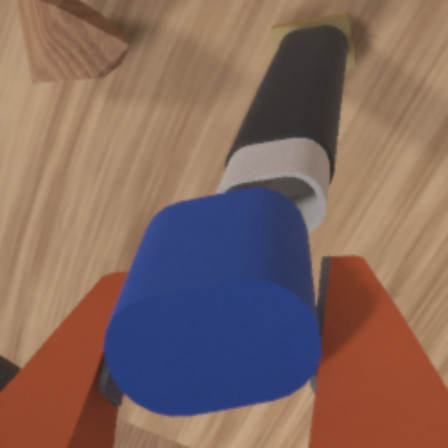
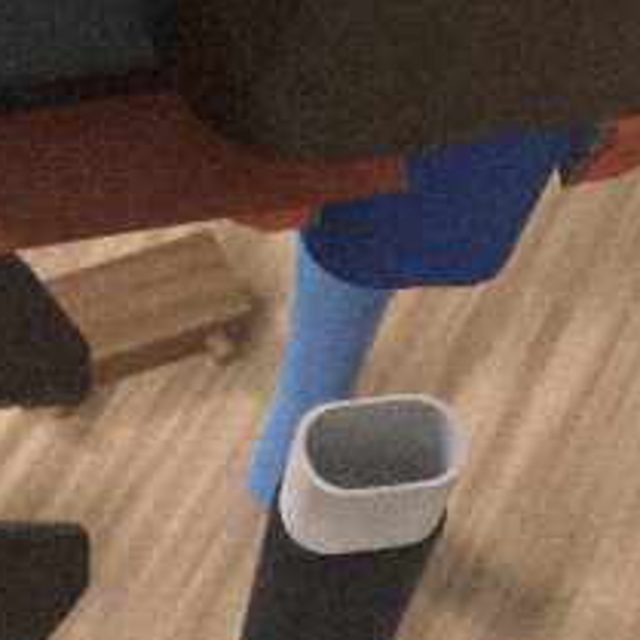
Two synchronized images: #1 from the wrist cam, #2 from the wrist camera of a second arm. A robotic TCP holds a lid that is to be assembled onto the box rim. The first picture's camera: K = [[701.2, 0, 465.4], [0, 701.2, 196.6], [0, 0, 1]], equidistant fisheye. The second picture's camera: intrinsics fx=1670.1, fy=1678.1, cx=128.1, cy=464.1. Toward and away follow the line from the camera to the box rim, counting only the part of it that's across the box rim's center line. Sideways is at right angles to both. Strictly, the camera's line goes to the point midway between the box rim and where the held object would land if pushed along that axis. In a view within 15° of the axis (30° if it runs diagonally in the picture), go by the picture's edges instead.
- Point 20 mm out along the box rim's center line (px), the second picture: (410, 359)
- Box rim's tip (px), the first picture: (268, 208)
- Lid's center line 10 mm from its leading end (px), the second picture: (429, 171)
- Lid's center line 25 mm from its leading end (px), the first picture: (212, 338)
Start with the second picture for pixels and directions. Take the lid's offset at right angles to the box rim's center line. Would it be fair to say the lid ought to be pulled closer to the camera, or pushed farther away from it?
pulled
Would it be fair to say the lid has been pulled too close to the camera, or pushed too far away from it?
pushed
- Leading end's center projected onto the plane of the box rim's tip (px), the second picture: (361, 375)
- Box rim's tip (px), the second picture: (381, 443)
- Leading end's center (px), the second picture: (403, 233)
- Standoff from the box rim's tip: 30.3 mm
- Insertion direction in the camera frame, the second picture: [-0.03, 0.47, 0.88]
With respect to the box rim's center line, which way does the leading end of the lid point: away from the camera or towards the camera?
Towards
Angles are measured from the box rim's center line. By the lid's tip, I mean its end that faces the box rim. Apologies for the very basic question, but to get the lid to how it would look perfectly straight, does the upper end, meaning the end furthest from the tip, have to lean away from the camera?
No
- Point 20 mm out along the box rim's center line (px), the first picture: (254, 265)
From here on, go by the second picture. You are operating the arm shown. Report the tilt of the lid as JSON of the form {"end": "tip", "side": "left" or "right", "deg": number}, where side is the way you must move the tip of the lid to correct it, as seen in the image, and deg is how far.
{"end": "tip", "side": "right", "deg": 4}
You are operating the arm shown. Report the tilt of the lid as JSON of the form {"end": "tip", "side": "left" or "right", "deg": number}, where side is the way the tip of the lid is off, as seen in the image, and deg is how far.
{"end": "tip", "side": "left", "deg": 4}
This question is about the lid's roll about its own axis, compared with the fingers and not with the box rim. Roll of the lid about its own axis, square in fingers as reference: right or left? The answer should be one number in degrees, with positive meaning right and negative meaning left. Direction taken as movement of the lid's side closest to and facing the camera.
1
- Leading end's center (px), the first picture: (225, 245)
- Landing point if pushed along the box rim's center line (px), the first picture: (255, 159)
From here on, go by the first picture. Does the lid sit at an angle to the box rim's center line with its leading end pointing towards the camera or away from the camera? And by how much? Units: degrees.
Away, 8°
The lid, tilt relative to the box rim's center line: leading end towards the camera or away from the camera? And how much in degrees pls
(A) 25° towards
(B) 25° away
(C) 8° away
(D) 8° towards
C
